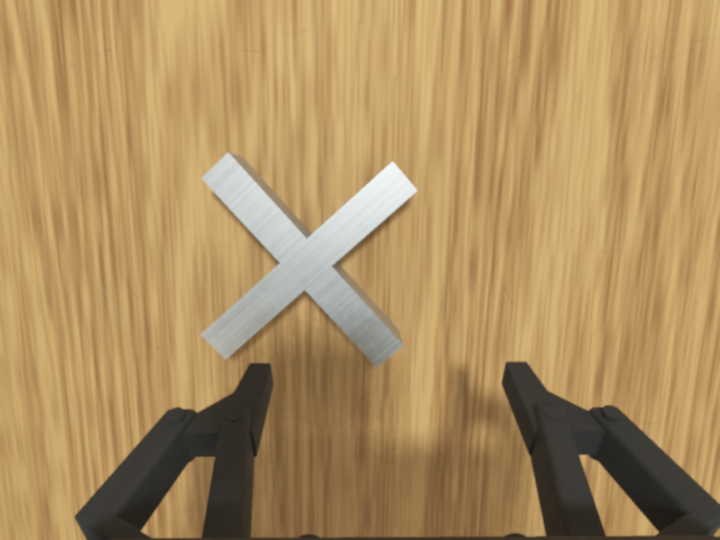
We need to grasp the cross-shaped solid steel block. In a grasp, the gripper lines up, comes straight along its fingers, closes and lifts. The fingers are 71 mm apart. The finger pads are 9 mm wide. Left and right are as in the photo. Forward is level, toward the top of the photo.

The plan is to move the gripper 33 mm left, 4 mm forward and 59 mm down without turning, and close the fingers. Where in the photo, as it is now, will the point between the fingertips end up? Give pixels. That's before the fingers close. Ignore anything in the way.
[303, 311]

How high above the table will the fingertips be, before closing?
9 mm

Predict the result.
A finger hits the cross-shaped solid steel block on the way in.
